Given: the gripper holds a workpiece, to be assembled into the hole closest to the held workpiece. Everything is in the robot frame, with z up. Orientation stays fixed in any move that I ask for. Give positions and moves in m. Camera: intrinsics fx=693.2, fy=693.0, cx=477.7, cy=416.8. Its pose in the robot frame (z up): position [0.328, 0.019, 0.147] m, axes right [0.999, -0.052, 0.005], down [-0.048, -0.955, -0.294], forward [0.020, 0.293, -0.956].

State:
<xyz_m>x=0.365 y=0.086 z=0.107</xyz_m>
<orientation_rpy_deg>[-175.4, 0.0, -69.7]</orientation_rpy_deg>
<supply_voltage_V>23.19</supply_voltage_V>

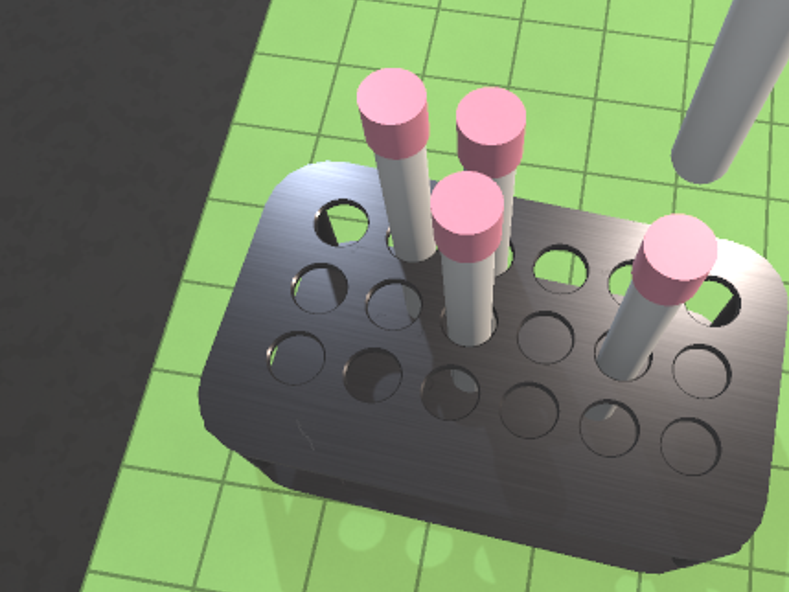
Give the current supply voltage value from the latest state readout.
23.19 V
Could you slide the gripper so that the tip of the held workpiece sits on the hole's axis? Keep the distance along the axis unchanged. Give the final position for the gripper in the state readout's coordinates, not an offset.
x=0.364 y=0.086 z=0.107
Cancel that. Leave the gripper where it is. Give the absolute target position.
x=0.365 y=0.086 z=0.107
